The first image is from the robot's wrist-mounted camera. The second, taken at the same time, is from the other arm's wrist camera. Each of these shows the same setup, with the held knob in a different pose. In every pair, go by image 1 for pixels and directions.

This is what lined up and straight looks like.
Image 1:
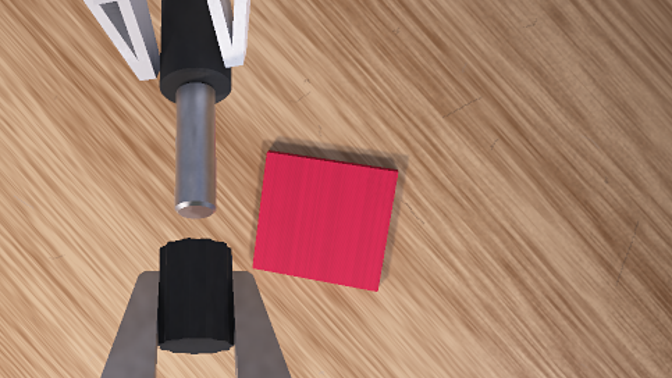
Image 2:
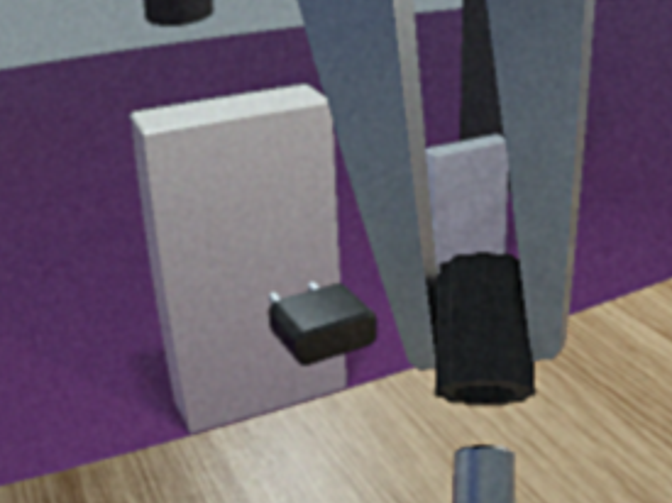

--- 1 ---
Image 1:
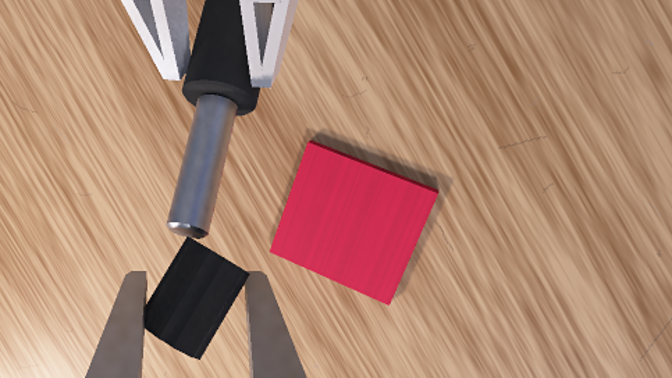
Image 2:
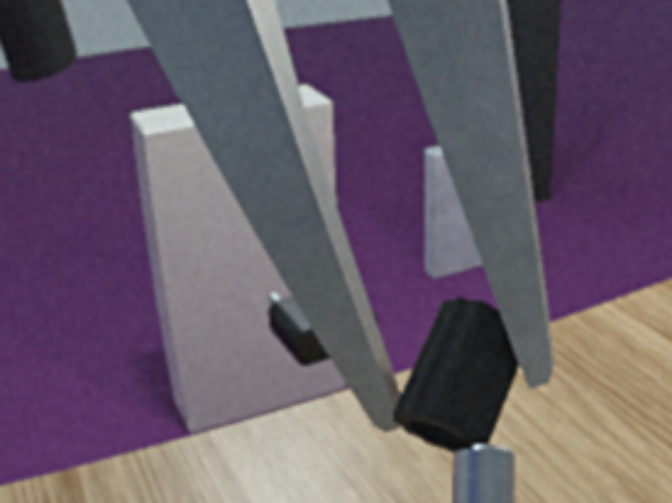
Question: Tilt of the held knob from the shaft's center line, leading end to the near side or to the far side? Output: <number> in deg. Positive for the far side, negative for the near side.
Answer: -11

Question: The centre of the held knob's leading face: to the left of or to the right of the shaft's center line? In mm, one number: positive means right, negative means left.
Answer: +7.1

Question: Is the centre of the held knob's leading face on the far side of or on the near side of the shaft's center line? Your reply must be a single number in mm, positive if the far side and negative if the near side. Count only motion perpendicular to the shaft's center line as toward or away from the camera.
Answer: +0.4
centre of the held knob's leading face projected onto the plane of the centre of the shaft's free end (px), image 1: (221, 241)
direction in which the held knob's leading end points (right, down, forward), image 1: [0.52, -0.85, 0.11]
